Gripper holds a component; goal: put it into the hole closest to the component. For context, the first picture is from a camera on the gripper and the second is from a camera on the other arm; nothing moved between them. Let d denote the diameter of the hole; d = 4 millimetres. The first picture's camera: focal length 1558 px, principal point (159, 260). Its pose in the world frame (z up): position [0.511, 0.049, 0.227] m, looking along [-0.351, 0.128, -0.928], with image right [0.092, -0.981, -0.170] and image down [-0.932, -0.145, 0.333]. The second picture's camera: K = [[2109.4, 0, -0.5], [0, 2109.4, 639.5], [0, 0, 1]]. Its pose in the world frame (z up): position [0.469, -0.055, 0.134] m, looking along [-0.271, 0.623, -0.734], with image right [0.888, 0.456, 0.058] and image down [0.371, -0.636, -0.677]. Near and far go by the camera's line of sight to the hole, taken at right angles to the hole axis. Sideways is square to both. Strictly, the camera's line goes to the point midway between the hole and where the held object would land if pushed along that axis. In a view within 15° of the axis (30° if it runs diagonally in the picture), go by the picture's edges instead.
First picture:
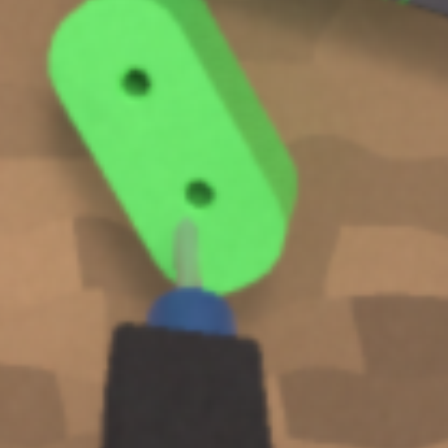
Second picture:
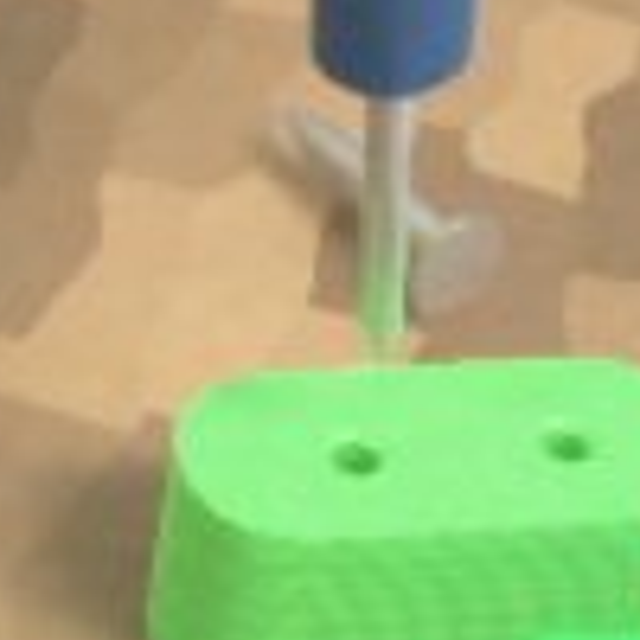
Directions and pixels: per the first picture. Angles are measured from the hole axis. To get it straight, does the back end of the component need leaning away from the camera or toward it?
Toward the camera

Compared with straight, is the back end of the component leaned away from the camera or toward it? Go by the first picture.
Away from the camera

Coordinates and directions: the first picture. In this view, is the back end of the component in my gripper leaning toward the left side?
No
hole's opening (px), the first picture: (198, 196)
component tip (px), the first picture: (186, 216)
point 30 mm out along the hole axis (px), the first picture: (162, 269)
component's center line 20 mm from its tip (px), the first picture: (188, 286)
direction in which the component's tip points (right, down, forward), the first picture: [0.00, -0.45, 0.89]
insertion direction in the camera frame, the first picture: [0.17, -0.33, 0.93]
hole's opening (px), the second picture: (356, 453)
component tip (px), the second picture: (379, 361)
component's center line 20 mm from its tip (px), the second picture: (386, 162)
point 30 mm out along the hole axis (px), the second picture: (434, 133)
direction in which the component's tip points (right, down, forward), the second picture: [0.12, 0.59, 0.80]
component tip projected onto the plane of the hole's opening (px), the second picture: (357, 450)
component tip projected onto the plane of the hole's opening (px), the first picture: (196, 196)

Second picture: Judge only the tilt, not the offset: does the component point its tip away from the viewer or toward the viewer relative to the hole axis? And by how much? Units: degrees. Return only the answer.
9 degrees away

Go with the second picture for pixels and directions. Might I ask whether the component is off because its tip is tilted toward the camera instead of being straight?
No

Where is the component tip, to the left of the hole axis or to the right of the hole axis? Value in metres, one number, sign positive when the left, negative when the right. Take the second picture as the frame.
-0.0001
